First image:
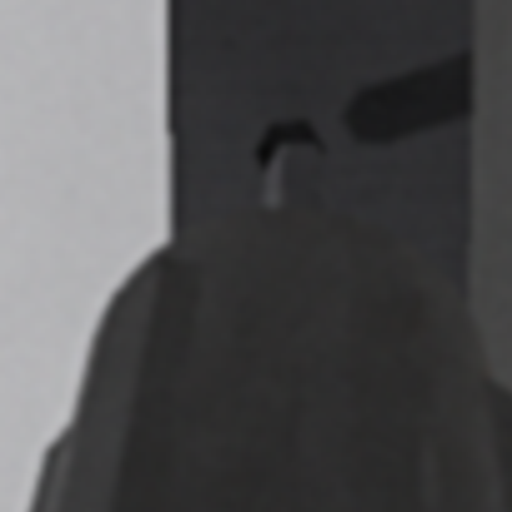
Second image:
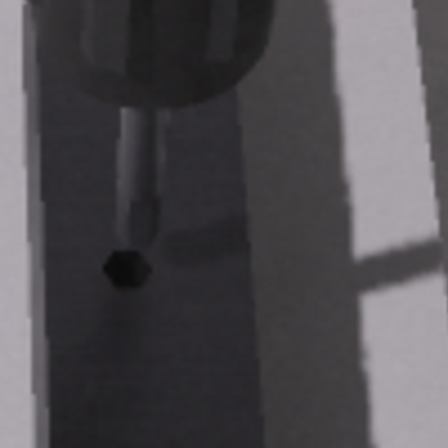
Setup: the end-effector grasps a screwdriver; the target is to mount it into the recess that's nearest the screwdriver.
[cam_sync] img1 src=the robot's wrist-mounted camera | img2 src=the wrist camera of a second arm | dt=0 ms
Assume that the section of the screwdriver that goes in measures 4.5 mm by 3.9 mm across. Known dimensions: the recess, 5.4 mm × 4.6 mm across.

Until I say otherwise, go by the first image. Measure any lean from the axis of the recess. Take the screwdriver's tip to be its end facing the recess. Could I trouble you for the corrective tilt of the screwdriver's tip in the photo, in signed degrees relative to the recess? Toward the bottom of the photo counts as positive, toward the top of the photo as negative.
+2°

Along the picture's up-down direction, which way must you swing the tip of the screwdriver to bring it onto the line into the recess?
Downward

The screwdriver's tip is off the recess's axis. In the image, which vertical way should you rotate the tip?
Down

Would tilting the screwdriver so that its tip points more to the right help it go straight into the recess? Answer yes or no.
no

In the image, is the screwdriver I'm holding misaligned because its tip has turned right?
Yes
